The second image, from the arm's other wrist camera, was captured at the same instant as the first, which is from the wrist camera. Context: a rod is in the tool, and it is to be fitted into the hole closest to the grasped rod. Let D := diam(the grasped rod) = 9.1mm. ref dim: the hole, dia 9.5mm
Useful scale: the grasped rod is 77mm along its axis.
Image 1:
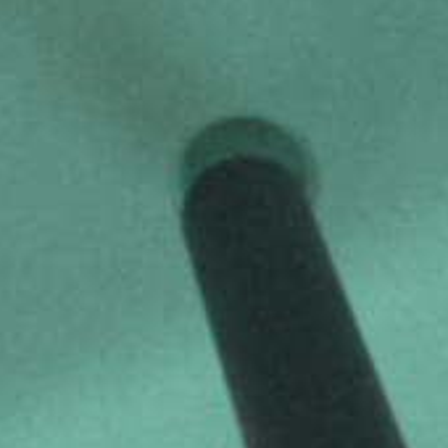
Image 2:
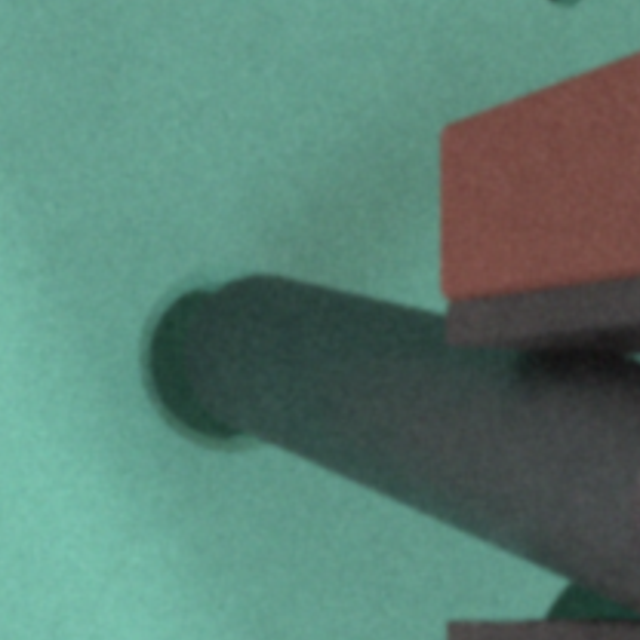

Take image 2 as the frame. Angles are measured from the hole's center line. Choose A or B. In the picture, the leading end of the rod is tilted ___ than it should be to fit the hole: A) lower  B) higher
B
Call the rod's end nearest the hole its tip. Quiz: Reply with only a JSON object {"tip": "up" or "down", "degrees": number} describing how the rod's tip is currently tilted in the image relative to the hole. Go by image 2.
{"tip": "up", "degrees": 8.6}
